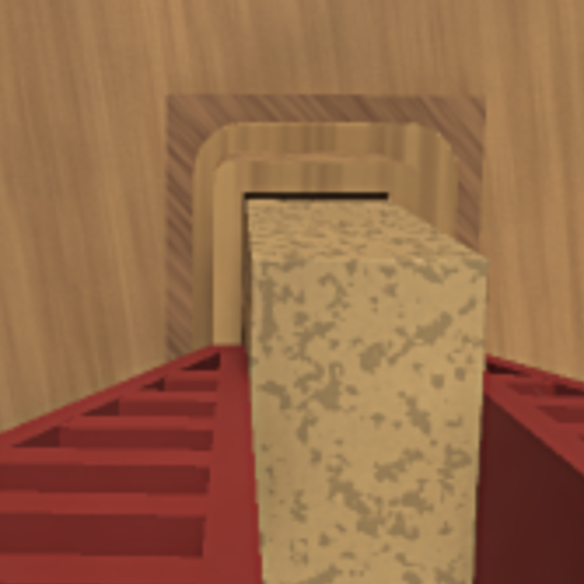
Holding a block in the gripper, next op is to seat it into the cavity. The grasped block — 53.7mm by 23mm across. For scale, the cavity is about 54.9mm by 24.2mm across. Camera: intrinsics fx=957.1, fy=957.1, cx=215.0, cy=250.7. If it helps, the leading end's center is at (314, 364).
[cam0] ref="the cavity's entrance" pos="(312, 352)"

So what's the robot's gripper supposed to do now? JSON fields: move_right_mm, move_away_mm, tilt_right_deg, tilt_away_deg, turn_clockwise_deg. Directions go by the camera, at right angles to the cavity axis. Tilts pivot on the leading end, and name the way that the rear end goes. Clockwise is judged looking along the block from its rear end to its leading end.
{"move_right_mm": 0.3, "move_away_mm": 0.0, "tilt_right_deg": 0, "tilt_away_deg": 0, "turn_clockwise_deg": 0}
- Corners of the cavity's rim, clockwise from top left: (243, 191), (389, 193), (378, 506), (239, 504)
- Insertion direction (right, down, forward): [0.02, -0.15, 0.99]
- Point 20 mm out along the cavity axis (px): (322, 386)
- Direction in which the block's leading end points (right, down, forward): [0.02, -0.15, 0.99]
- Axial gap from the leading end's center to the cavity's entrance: 6.9 mm
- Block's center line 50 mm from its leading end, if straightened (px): (349, 481)
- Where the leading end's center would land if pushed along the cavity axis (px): (310, 353)
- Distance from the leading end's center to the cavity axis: 0.3 mm
